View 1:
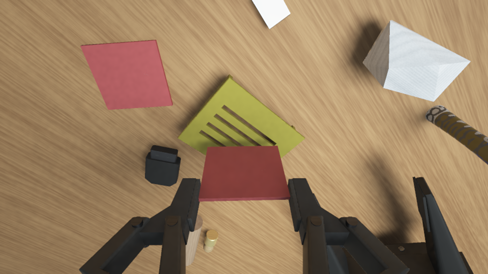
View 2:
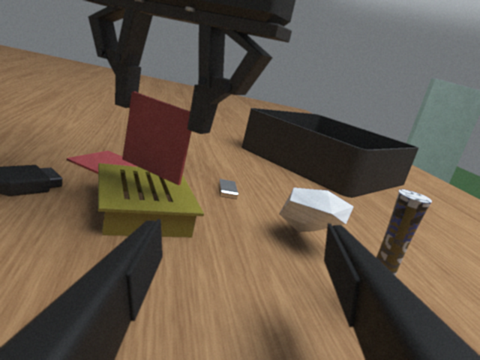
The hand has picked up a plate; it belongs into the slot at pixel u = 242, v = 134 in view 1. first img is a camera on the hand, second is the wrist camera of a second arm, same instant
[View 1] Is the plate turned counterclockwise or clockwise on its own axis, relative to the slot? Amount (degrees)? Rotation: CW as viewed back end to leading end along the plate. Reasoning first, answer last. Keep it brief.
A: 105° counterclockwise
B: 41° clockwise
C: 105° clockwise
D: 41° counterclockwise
Across its leading end, its midline runs from (207, 147) to (277, 146)
Matched to the slot, that would run from (214, 128) to (267, 164)
So it's rolled about 41° counterclockwise
Answer: D

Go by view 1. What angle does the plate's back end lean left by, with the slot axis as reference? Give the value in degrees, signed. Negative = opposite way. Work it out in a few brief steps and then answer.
Leading end at (242, 147)
30 mm back along its center line: (243, 179)
If it were straight, that would be at (243, 179)
The difference has a component of 0.8 px right
At about 1.8 px/mm, that's 0.8 / 1.8 = 0.4 mm
Its back end leans asin(0.4 / 30) = 1° that way, so its leading end points left
Answer: -1

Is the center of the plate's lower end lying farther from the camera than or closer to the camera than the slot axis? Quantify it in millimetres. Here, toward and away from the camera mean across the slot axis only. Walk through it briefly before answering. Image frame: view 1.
View 1: leading end at (242, 147), slot at (242, 134)
View 2: leading end at (150, 171), slot at (151, 185)
Let g be the gap along the axis, d the offset away from view 1's camera, and s the offset to the right in view 1
s ≈ 0.1 mm
In view 1 it looks 8.5 mm out along the axis: 0.56 g + 0.83 d = 8.5
In view 2 it looks 8.1 mm out along the axis: 0.93 g - 0.29 d - 0.23 s = 8.1
Solving: g = 9.9 mm, d = 3.6 mm
Answer: 3.6 mm farther

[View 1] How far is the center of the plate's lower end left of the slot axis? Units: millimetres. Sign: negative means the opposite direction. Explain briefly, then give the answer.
Leading end at (242, 147), slot at (242, 134)
Gap along the axis ≈ 9.9 mm
Pushed straight in, it lands at (242, 138)
Its miss has a component of 0.2 px right
Scale that way ≈ 1.44 px/mm
Offset = 0.2 / 1.44 = 0.1 mm
Answer: -0.1

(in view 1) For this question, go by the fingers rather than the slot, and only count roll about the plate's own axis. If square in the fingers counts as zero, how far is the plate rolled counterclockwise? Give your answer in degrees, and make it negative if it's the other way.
0

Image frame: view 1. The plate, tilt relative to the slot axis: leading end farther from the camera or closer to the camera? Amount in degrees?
0°
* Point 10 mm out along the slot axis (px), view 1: (242, 143)
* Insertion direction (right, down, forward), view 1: [-0.01, -0.55, 0.83]
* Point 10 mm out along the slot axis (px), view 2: (154, 170)
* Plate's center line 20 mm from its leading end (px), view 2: (155, 141)
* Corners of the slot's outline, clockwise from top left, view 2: (145, 171), (149, 172), (159, 201), (154, 200)
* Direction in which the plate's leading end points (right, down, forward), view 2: [-0.24, 0.92, 0.32]
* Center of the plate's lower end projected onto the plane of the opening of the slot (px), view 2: (147, 186)
